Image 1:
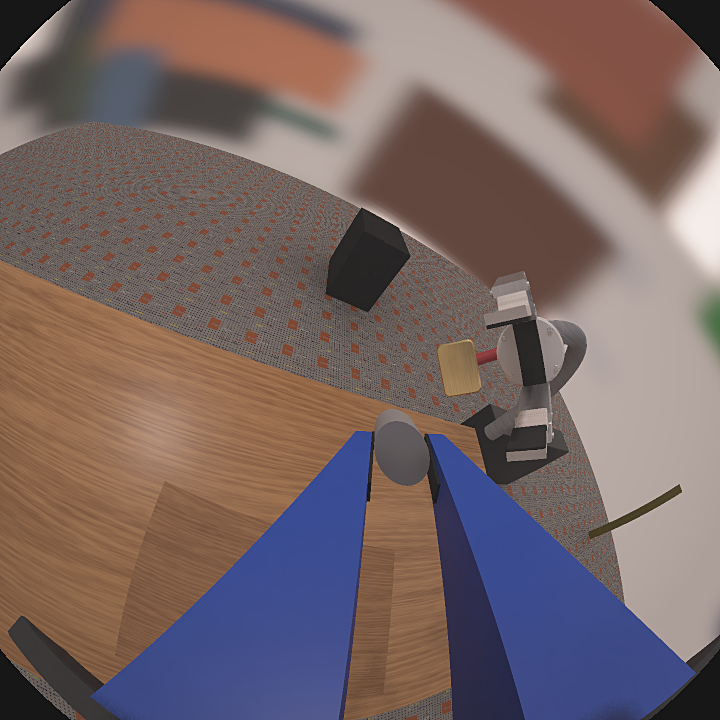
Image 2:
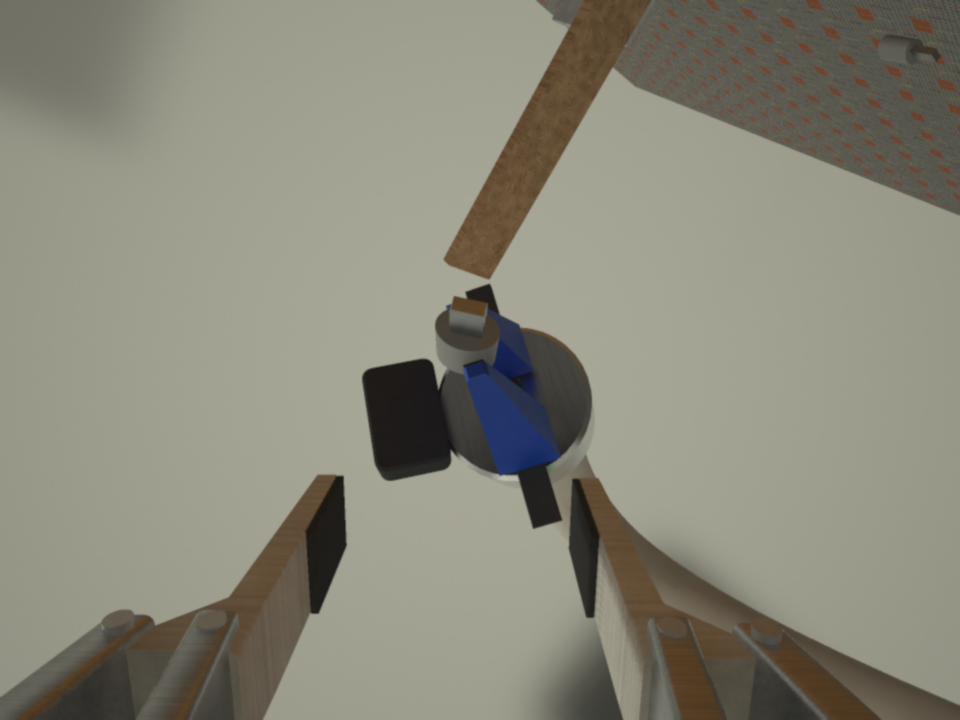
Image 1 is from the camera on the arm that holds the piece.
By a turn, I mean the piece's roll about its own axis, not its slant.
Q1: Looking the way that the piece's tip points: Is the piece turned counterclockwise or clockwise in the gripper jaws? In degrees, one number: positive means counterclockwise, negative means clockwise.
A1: 28
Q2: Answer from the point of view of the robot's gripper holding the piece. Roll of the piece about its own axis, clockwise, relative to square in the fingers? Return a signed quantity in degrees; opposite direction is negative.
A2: -28
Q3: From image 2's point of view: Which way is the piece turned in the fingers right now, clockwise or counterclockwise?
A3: Clockwise
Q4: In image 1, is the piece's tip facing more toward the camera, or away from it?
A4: Away
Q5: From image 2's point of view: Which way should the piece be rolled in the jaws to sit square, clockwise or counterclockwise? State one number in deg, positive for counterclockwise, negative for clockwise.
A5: 28
